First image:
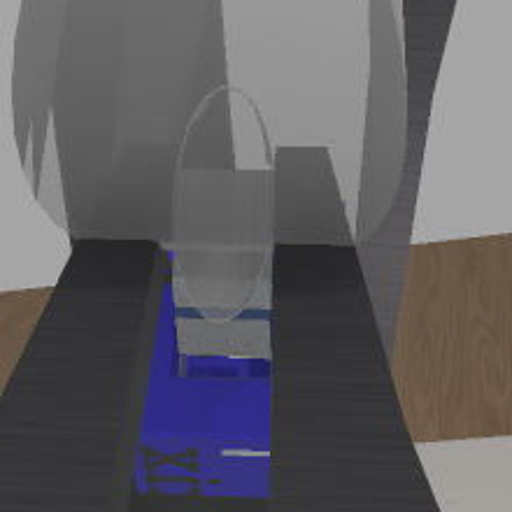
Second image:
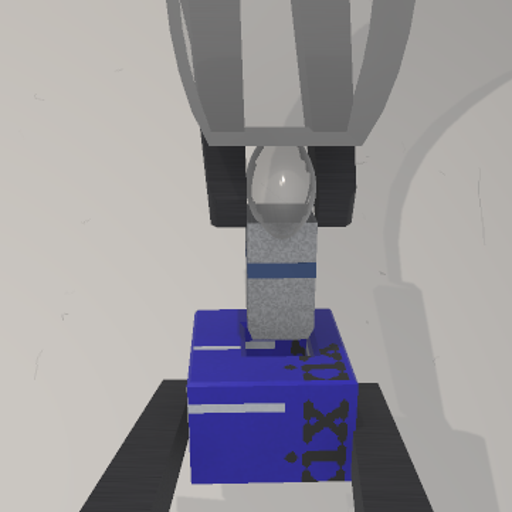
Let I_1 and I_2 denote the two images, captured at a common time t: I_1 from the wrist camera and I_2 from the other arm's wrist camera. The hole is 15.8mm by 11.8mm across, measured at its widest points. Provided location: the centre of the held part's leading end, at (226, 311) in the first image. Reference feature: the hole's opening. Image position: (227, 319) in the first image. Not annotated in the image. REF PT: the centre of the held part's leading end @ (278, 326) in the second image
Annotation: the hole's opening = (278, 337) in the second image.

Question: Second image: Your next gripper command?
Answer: It's lined up and straight, so slide it straight in.
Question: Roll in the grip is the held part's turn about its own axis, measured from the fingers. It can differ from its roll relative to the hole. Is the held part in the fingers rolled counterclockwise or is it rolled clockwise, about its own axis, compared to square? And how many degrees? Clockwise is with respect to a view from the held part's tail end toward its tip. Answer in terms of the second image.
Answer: 0°
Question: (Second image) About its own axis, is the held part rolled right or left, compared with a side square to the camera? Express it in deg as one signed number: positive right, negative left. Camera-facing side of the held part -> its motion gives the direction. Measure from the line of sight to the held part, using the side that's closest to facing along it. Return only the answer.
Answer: 4
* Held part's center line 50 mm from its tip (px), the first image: (219, 45)
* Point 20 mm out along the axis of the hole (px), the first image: (225, 232)
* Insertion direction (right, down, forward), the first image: [0.04, 0.54, 0.84]
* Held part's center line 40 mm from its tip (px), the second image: (281, 83)
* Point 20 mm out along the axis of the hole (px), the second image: (279, 226)
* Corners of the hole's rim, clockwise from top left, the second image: (244, 323), (306, 322), (315, 353), (246, 354)
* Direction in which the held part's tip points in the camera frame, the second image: [0.00, 0.89, 0.46]
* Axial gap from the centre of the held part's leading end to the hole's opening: 2 mm
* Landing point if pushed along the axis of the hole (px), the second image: (277, 337)
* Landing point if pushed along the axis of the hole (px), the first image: (226, 319)
